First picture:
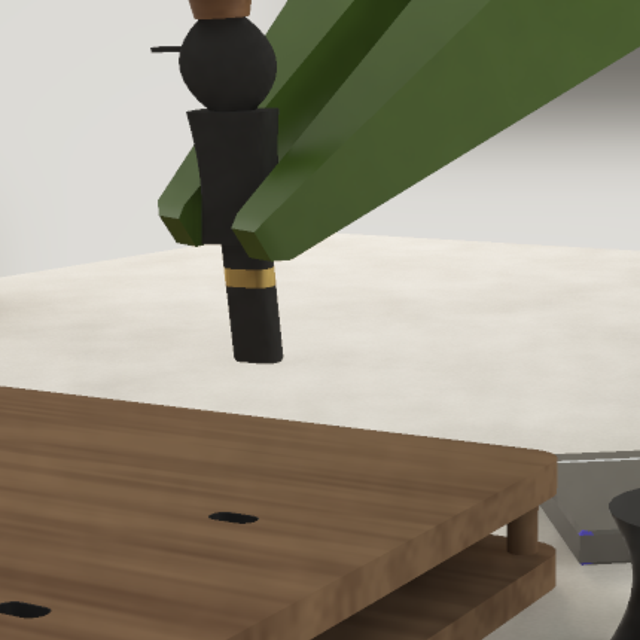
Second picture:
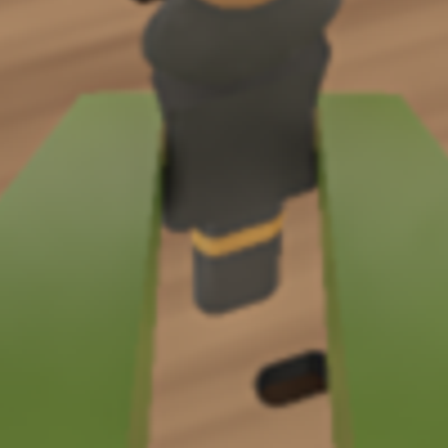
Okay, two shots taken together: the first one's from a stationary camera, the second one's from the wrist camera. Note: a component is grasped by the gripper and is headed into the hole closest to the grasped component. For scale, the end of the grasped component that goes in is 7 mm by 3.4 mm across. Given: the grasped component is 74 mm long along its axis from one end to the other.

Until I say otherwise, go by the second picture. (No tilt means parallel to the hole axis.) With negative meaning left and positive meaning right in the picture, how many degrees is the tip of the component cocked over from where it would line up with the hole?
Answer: 2°
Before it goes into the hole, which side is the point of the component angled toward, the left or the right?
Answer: It's angled toward the right.
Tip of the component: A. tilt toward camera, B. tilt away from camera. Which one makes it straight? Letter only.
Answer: B
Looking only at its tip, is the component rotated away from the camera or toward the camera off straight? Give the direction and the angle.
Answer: Toward the camera, 5°
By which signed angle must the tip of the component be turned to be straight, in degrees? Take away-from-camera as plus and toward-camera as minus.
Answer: +5°
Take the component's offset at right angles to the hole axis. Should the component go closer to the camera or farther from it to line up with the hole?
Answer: Farther
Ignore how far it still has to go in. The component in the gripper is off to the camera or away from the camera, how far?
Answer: To the camera, 1.9 mm.
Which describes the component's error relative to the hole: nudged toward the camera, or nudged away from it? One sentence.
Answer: It's nudged toward the camera.
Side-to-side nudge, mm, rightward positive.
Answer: 5.8 mm
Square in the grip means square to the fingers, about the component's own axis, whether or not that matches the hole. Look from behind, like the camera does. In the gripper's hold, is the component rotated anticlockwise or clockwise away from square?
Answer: It's rotated anticlockwise by 19 degrees.
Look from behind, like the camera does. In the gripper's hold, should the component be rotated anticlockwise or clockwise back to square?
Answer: It should be rotated clockwise by 19 degrees.
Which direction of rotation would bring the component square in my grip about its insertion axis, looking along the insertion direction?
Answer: Clockwise
